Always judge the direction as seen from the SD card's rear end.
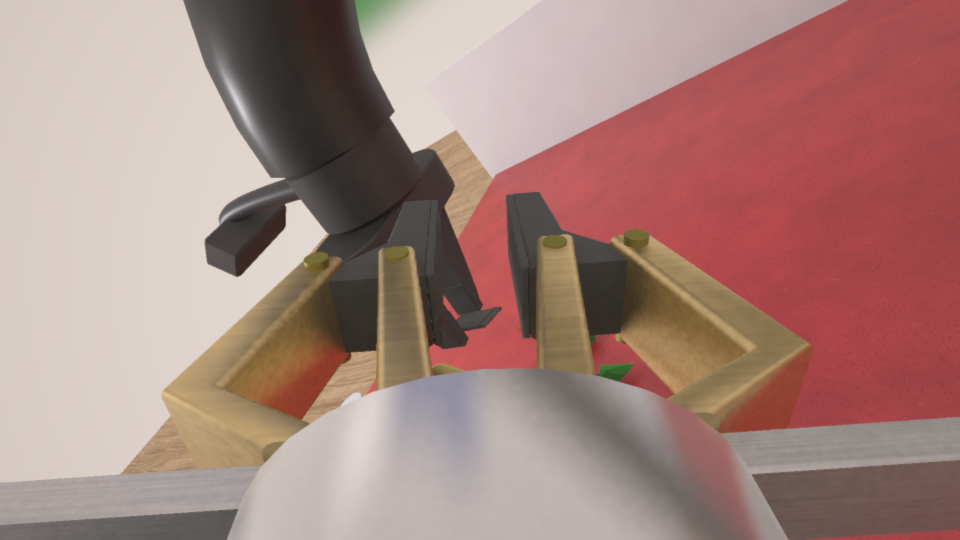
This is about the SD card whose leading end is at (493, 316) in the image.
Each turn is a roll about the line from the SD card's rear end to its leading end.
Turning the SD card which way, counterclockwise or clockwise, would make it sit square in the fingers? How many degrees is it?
clockwise, 17°
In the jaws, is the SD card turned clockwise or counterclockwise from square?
counterclockwise
